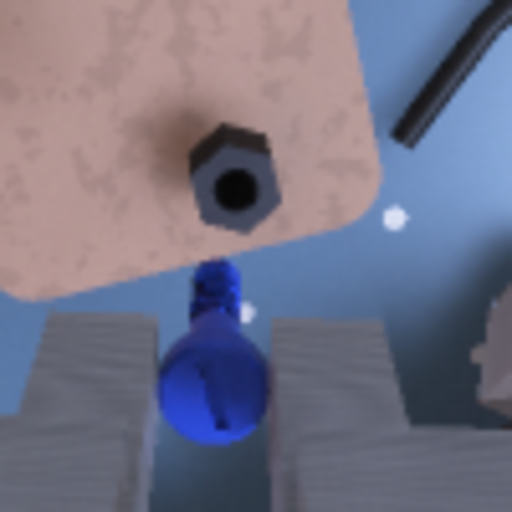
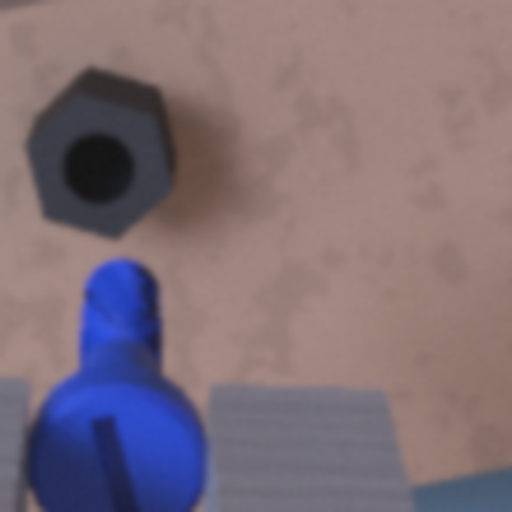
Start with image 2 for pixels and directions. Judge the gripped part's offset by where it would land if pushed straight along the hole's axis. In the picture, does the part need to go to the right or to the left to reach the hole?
It needs to go to the left.

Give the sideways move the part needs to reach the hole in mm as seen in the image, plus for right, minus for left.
-4.1 mm

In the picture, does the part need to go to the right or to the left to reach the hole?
It needs to go to the left.

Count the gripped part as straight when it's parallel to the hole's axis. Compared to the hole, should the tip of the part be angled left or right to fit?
Right.
